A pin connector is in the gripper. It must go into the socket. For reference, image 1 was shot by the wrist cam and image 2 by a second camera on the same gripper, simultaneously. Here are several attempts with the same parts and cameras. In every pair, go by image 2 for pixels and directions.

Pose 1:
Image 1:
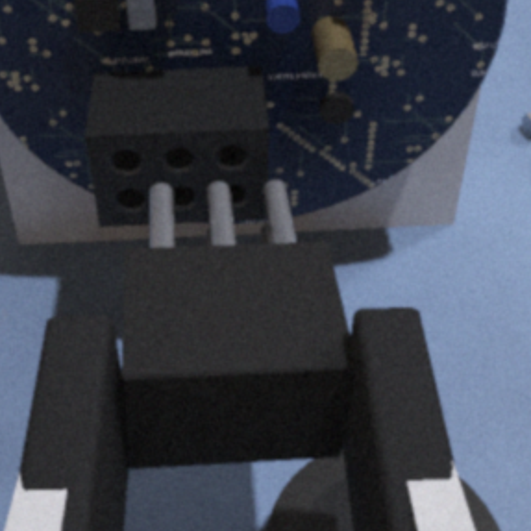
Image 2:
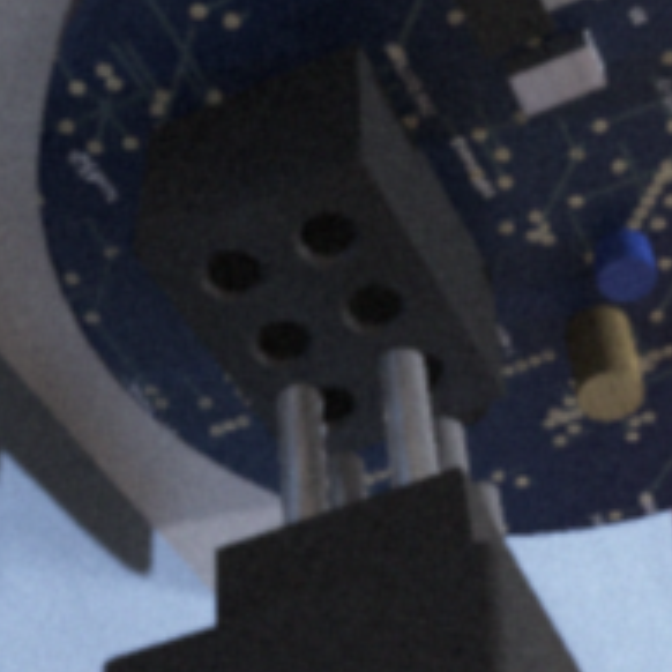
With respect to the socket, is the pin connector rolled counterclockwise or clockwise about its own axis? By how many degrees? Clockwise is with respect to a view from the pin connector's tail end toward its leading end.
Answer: Clockwise, 3°
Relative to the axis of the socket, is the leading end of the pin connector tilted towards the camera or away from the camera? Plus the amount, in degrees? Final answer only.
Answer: Towards, 1°
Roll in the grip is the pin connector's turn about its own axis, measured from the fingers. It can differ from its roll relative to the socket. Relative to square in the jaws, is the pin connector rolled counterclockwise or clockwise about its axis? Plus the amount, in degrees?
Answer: Clockwise, 3°

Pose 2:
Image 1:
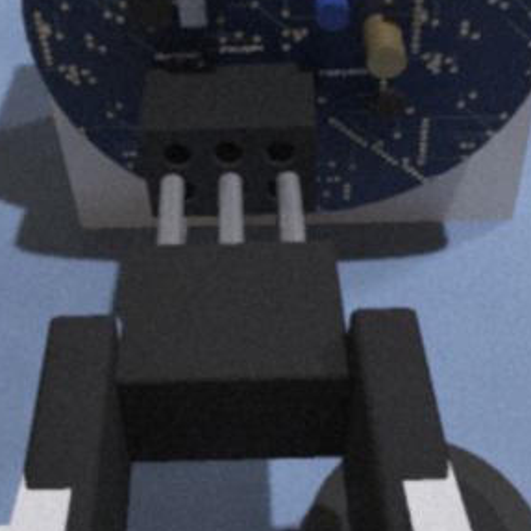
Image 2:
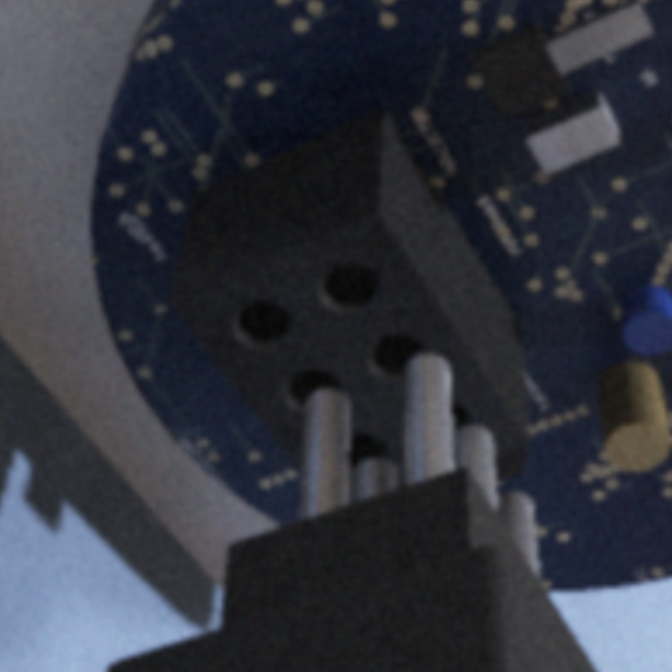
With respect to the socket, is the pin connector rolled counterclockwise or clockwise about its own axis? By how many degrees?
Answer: Clockwise, 3°
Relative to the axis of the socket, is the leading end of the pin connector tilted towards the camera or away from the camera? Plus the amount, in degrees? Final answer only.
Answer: Towards, 3°
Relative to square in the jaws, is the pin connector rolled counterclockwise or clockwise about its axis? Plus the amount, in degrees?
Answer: 0°

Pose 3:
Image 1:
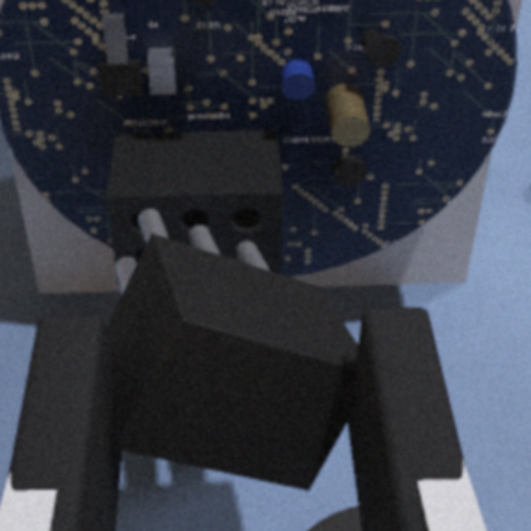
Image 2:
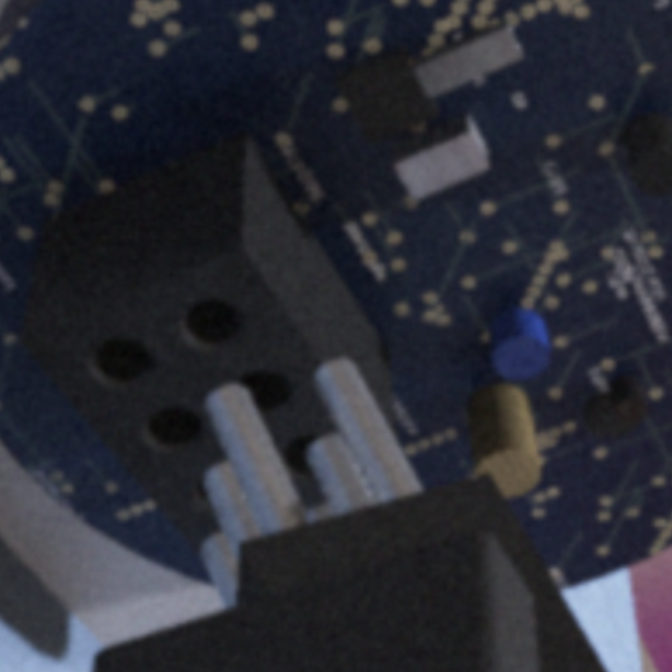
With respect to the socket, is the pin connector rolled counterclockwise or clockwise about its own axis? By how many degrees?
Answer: Clockwise, 30°
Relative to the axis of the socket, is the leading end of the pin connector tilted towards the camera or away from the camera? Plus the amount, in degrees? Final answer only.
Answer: Towards, 5°
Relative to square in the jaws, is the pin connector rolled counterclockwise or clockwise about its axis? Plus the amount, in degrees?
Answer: Clockwise, 28°

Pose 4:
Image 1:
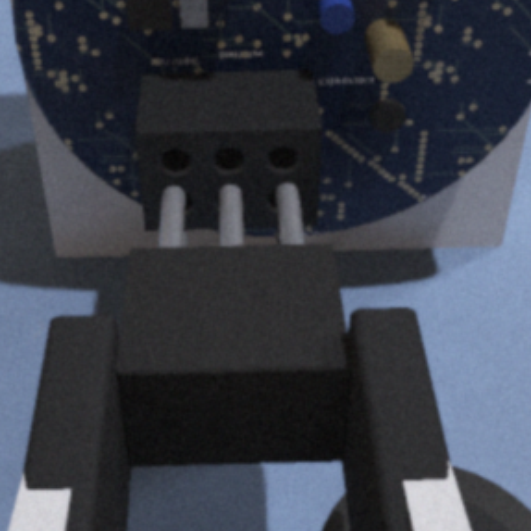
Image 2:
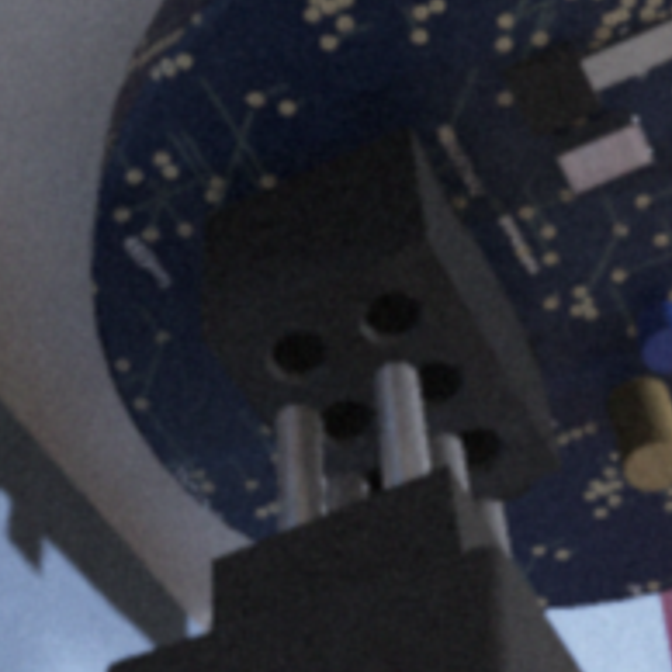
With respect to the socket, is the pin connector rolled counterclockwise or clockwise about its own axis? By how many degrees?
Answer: 0°
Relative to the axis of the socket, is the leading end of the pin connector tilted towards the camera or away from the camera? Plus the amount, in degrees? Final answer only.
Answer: 0°
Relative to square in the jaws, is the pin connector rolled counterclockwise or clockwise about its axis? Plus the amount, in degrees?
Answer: 0°

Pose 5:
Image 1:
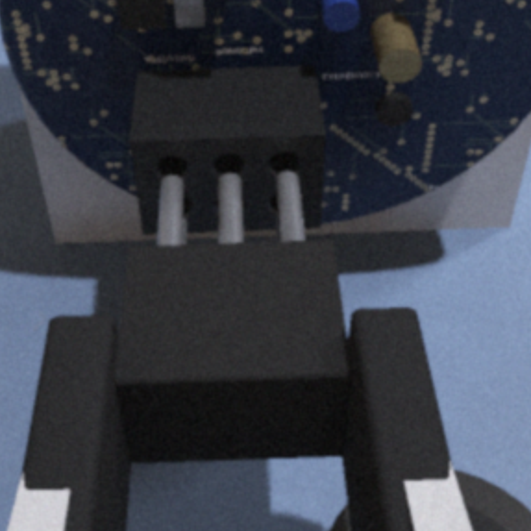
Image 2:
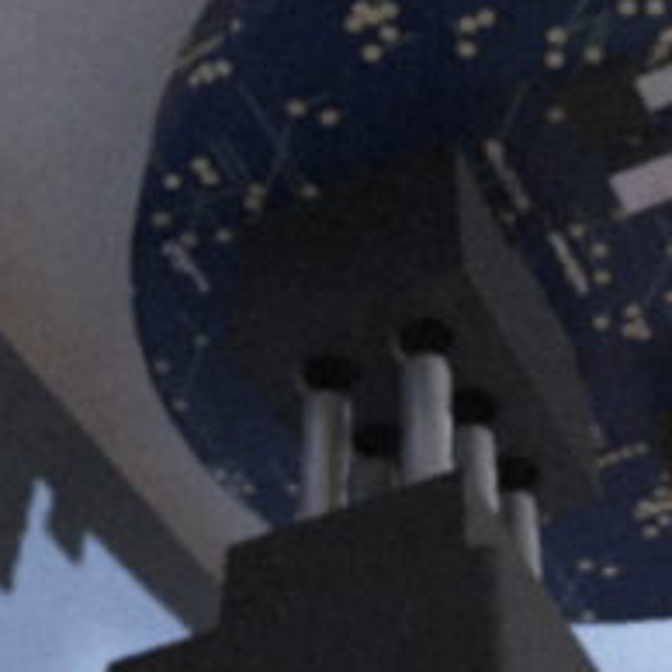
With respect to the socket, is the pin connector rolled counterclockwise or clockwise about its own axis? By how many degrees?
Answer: 0°
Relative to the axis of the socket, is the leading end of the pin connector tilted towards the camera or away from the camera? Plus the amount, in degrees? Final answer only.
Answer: 0°
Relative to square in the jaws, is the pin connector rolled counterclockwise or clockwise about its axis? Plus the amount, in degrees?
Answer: Counterclockwise, 1°

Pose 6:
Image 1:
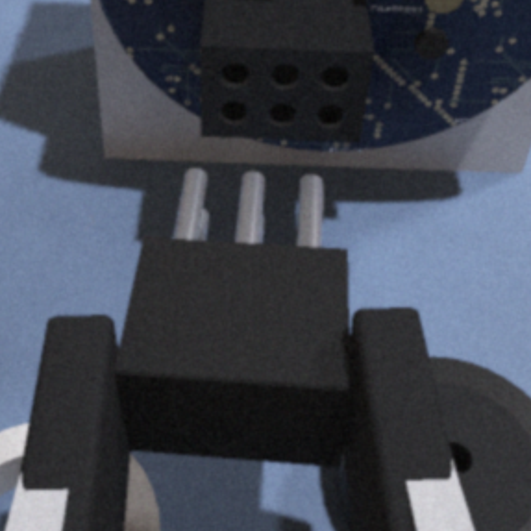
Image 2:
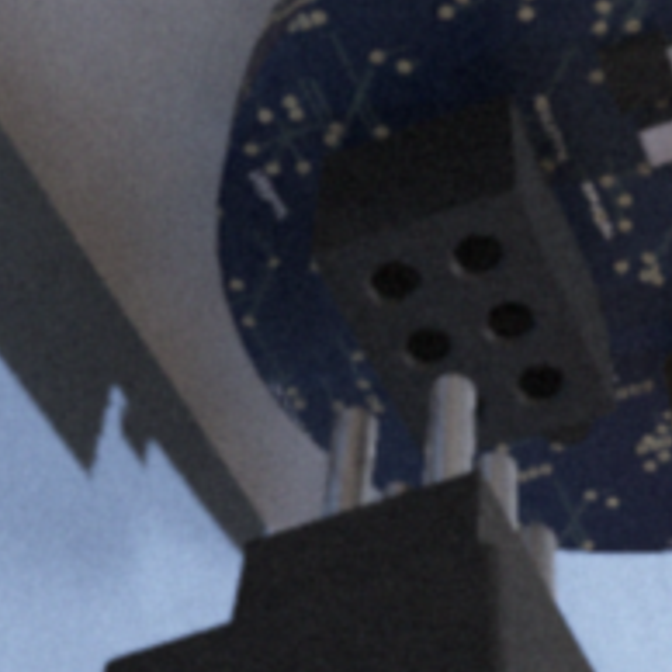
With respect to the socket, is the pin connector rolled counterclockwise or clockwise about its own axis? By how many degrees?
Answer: Counterclockwise, 2°
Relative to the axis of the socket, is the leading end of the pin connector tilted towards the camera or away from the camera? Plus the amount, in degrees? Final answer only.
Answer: Away, 3°
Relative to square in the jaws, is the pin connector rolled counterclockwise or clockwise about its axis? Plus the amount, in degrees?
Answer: 0°
